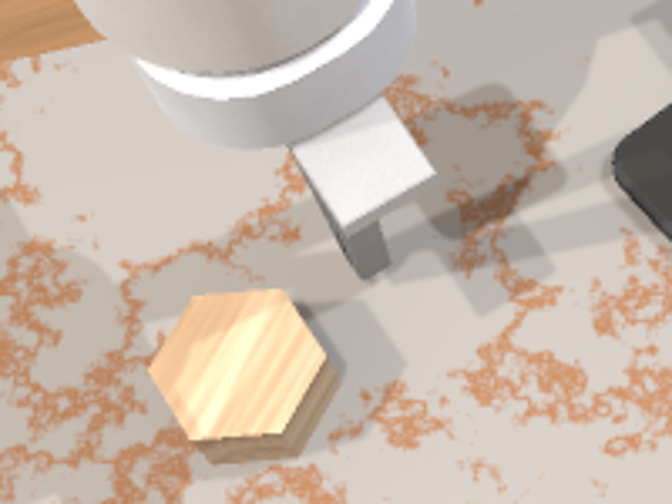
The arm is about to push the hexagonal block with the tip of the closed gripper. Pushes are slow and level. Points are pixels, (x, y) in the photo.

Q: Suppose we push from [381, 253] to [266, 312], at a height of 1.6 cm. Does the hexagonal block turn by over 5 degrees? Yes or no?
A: Yes
